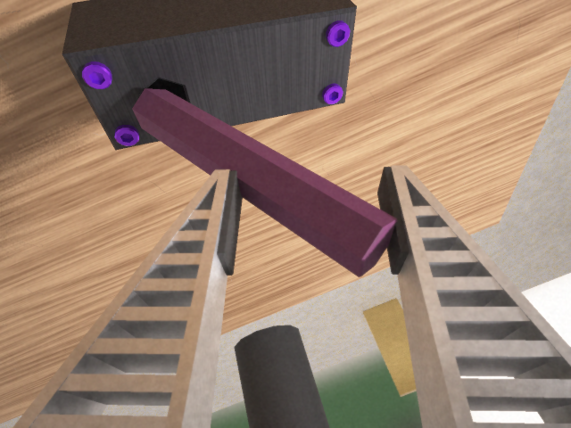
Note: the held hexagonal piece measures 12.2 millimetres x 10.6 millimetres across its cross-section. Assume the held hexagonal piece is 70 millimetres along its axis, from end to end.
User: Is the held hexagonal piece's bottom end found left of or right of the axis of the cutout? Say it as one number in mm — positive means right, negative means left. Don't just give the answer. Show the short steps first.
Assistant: Tip at (153, 108), cutout at (166, 101)
Gap along the axis ≈ 2.8 mm
Pushed straight in, it lands at (152, 102)
Its miss has a component of 13.7 px left
Scale that way ≈ 3.87 px/mm
Offset = 13.7 / 3.87 = 3.5 mm
Answer: -3.5

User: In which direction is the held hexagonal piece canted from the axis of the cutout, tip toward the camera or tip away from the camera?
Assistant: Away

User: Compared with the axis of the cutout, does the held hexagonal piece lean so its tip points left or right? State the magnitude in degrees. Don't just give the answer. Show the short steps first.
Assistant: Tip at (153, 108)
50 mm back along its center line: (293, 195)
If it were straight, that would be at (168, 266)
The difference has a component of 130.5 px right
At about 5.22 px/mm, that's 130.5 / 5.22 = 25.0 mm
Its rear end leans asin(25.0 / 50) = 30° that way, so its tip points left
Answer: Left, 30°

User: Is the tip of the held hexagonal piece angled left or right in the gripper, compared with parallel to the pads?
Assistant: Left

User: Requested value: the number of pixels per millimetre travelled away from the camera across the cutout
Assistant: 3.3

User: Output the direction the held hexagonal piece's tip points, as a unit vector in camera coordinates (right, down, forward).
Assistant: [-0.74, -0.49, 0.46]

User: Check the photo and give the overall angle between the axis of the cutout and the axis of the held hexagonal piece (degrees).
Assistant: 31°
